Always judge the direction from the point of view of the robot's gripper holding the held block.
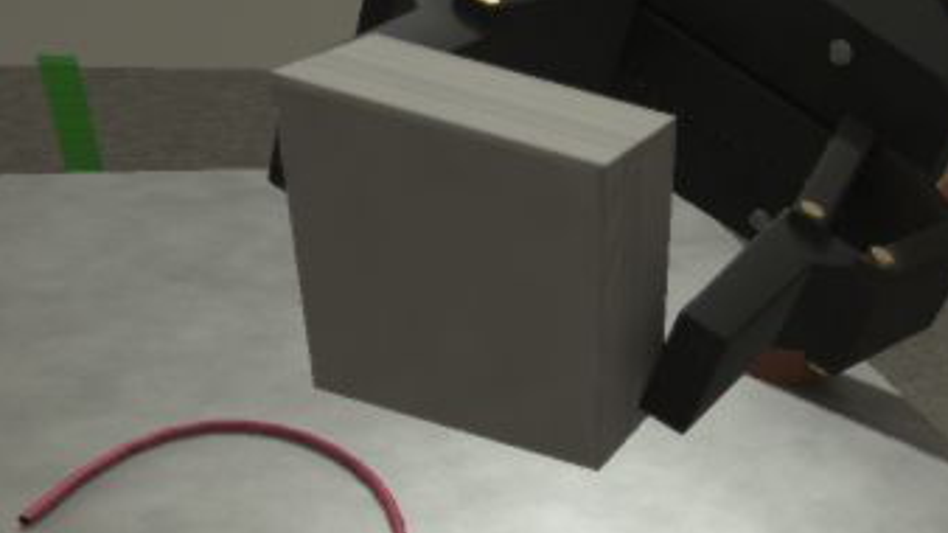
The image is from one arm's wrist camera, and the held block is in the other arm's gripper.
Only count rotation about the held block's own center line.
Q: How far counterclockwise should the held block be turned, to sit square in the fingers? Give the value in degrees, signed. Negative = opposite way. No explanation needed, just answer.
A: 18.6
